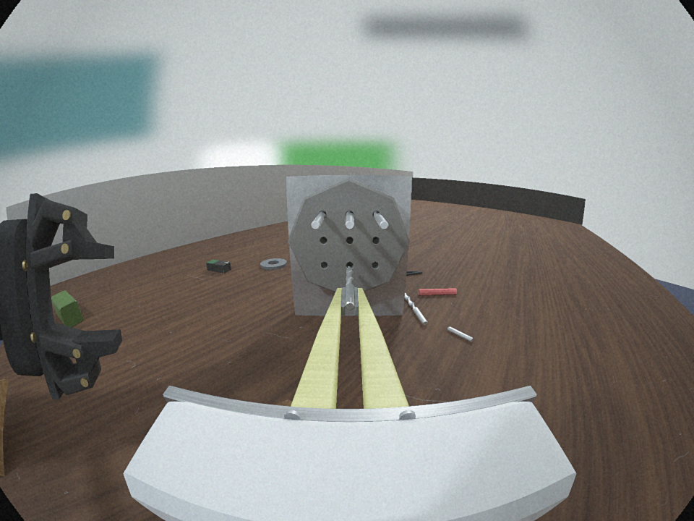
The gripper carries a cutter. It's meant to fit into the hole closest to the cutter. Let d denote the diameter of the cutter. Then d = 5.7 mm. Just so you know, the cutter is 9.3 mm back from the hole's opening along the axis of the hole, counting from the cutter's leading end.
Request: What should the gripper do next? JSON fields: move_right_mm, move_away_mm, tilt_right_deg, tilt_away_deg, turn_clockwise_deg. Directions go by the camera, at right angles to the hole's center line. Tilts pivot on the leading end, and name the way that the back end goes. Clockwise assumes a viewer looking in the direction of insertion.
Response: {"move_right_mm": -0.1, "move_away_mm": 0.0, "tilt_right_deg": 0, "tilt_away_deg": 0, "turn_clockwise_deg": 0}

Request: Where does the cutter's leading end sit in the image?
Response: [349, 269]

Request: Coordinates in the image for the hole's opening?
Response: [349, 265]

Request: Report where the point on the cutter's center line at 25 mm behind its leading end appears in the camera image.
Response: [349, 281]

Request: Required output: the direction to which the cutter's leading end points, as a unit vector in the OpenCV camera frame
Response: [0.00, -0.31, 0.95]

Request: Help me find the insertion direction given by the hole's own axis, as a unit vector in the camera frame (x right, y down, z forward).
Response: [0.00, -0.31, 0.95]

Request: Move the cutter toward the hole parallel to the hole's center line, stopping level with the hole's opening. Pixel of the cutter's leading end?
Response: [349, 265]

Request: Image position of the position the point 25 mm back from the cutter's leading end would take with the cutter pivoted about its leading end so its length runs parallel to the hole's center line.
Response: [349, 281]
